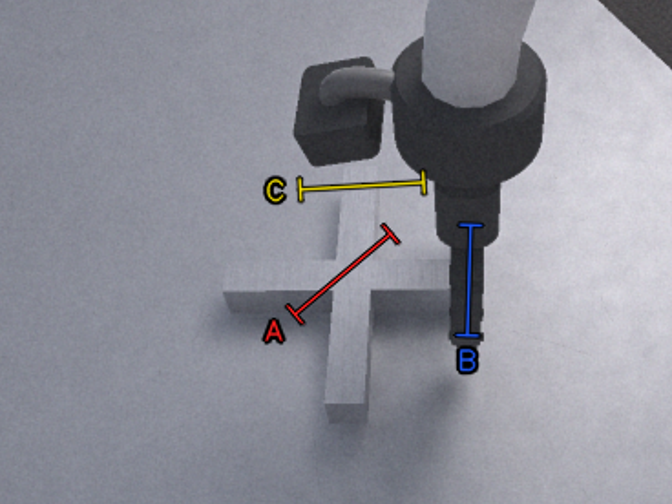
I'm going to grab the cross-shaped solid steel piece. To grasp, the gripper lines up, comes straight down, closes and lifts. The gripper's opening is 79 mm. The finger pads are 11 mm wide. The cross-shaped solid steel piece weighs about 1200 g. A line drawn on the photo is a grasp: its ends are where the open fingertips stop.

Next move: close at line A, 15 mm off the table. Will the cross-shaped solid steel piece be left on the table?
No
